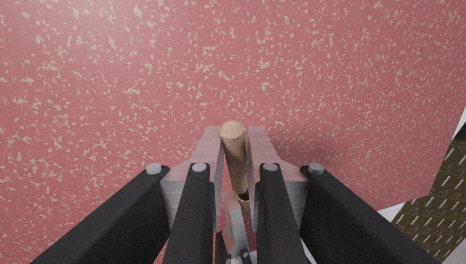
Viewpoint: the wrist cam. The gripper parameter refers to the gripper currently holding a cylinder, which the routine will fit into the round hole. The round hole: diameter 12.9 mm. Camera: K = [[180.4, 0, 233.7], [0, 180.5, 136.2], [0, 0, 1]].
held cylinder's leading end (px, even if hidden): [240, 187]
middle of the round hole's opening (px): [245, 192]
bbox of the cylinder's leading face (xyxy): [234, 182, 245, 192]
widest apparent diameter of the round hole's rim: 16 px
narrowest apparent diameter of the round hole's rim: 15 px
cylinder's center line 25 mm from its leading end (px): [237, 170]
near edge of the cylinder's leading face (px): [239, 192]
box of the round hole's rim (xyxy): [237, 185, 253, 200]
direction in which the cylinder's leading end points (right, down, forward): [0.09, 0.64, 0.76]
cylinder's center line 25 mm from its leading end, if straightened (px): [240, 170]
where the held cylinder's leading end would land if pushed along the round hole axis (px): [239, 192]

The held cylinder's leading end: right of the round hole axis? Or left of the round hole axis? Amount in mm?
4.3 mm left

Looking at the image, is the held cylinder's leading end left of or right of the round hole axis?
left

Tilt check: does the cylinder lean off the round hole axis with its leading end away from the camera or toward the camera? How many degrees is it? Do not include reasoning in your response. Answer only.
1° away
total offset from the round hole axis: 4.3 mm
